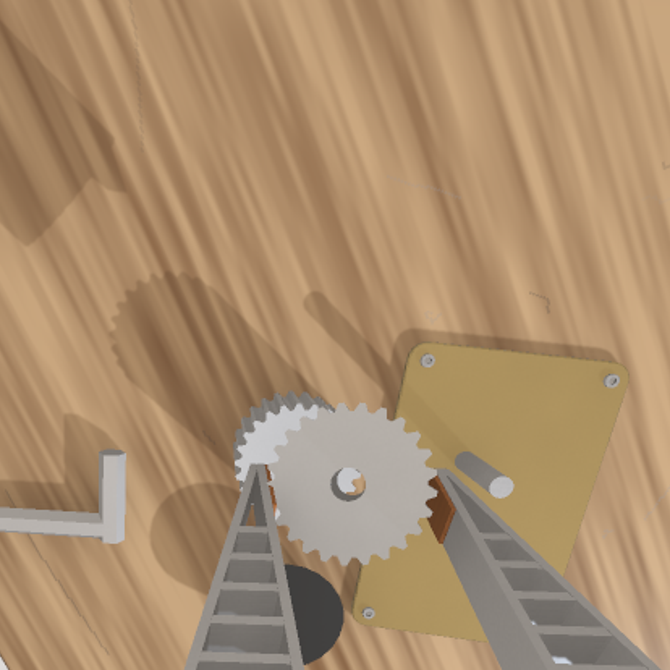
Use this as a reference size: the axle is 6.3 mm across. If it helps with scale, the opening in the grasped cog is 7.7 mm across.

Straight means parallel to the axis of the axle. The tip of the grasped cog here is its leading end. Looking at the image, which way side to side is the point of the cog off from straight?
Right
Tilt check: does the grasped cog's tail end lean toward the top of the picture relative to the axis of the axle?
Yes
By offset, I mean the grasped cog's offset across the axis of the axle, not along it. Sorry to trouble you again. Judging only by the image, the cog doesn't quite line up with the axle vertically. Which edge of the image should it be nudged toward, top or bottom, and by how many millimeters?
Bottom, 5 mm
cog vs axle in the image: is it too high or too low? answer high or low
high
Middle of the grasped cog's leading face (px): (352, 480)
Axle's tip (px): (501, 487)
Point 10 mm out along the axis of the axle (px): (517, 498)
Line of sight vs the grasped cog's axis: 3°
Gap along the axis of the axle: 15 mm
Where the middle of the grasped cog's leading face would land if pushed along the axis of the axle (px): (342, 465)
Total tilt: 20°
